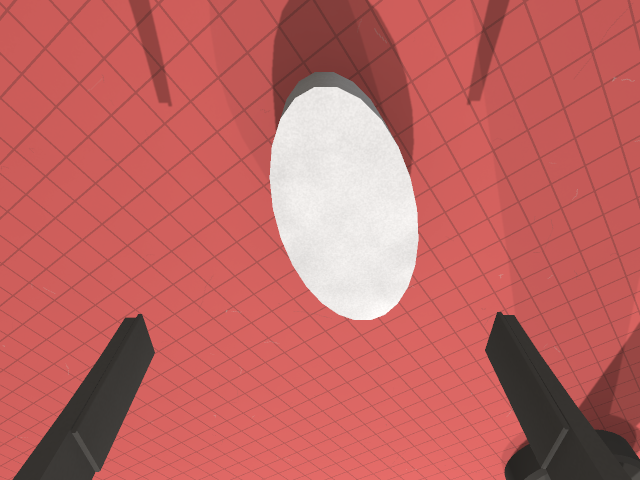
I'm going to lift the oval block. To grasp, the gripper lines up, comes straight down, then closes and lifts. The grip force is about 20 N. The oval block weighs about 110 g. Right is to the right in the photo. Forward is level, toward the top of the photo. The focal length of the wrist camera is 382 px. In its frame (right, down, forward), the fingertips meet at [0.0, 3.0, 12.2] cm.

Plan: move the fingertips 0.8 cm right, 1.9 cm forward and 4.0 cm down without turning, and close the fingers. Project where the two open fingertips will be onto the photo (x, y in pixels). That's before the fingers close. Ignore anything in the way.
[198, 219] and [484, 217]

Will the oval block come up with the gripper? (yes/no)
yes

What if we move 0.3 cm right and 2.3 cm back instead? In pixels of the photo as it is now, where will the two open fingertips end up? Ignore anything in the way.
[173, 380] and [483, 378]

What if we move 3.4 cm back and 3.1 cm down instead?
[194, 337] and [444, 335]

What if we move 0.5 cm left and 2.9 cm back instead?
[155, 390] and [458, 388]

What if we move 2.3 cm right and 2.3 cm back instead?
[230, 381] and [539, 378]
